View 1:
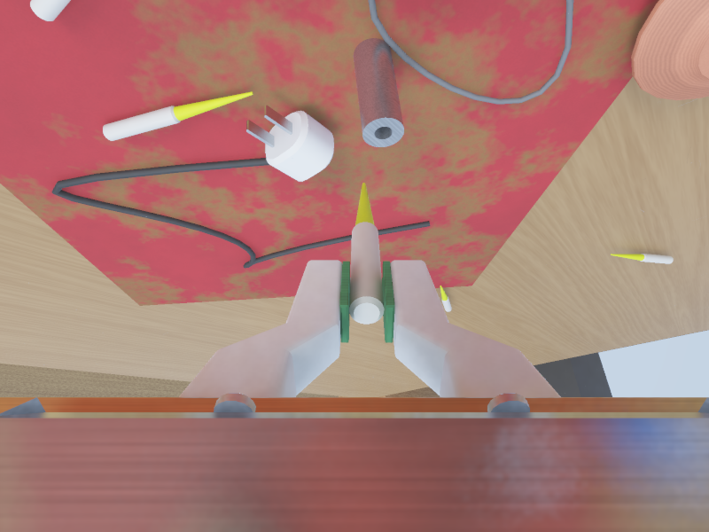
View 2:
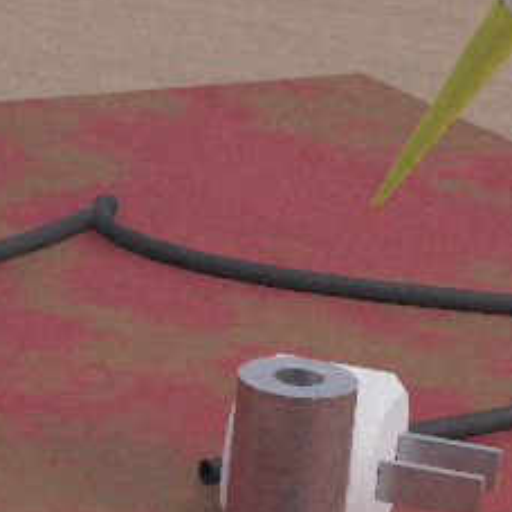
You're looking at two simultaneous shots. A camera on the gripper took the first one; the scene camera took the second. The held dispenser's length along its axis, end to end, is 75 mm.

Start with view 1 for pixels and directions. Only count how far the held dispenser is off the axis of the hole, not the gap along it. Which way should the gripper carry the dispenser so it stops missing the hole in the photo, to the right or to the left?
It should carry it to the right.

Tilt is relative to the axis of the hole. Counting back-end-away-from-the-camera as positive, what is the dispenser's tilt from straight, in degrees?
-33 degrees

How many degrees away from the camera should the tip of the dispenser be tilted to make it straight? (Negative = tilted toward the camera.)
-33°

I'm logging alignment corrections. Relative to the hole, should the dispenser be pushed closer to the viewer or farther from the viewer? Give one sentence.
It should be pushed farther from the viewer.
